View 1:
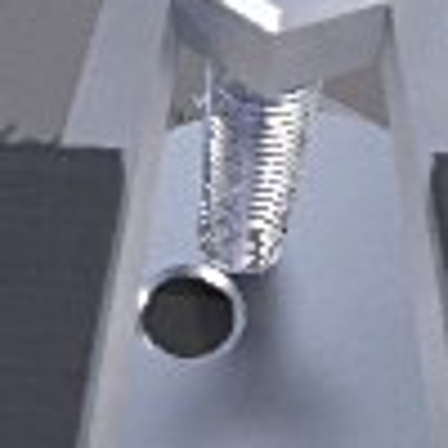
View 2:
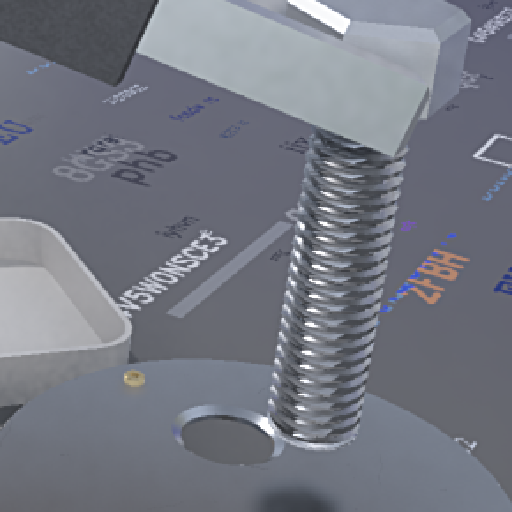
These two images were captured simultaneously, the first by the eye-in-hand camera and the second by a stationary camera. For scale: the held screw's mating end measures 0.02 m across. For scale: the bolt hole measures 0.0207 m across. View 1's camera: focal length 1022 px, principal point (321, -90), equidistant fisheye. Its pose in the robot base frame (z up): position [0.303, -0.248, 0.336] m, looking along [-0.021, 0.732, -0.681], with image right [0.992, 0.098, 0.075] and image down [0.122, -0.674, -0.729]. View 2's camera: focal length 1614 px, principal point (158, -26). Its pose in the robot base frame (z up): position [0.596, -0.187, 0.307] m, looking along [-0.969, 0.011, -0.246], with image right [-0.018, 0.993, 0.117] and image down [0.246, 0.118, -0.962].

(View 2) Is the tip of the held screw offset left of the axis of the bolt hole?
no
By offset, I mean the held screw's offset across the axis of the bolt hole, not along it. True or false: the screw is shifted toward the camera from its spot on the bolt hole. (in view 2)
True
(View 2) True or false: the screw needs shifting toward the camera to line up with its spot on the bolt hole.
False
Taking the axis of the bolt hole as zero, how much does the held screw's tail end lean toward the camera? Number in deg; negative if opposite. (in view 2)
4
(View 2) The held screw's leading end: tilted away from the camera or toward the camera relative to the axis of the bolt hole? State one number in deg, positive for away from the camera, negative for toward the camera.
4
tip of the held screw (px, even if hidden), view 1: (240, 236)
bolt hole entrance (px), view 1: (188, 313)
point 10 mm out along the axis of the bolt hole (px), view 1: (186, 294)
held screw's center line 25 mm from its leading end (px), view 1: (249, 178)
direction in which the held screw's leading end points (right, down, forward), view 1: [-0.14, 0.72, 0.68]
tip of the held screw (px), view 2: (311, 425)
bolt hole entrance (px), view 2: (228, 434)
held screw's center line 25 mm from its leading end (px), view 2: (328, 321)
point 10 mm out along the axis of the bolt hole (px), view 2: (234, 392)
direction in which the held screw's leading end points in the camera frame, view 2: [-0.11, 0.95, 0.31]
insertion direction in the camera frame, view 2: [-0.12, 0.96, 0.25]
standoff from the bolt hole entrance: 9 mm
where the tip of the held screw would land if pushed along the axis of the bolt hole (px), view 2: (305, 465)
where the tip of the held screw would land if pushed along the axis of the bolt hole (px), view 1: (239, 256)
